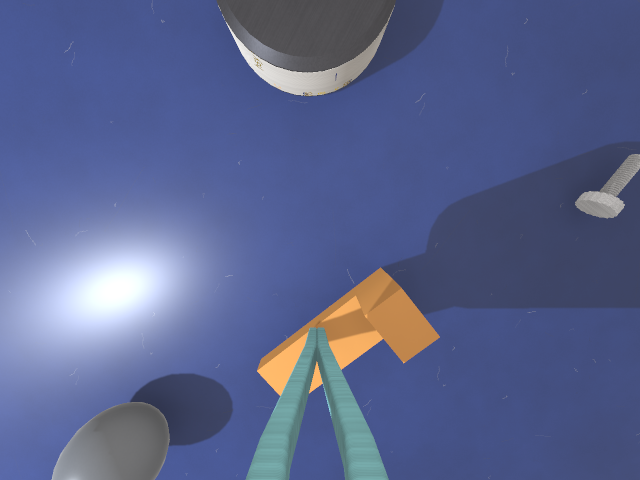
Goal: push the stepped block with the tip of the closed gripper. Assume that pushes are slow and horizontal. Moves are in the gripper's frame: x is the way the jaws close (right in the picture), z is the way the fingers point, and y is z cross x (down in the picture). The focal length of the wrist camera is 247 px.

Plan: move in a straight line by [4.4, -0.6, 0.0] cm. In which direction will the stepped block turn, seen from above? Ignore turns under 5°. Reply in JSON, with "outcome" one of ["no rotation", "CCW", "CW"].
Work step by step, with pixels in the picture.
The push goes from [316, 336] to [388, 327].
In the picture, it goes mostly right.
The center of mass is at [353, 330].
The push's line passes through the center of mass.
Pushing right, through the center of mass, slides it with almost no turn.
Answer: {"outcome": "no rotation"}

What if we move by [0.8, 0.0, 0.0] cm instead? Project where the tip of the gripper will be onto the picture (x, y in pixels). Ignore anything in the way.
[330, 336]

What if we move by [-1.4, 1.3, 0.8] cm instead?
[296, 349]

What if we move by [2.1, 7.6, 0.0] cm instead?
[348, 443]
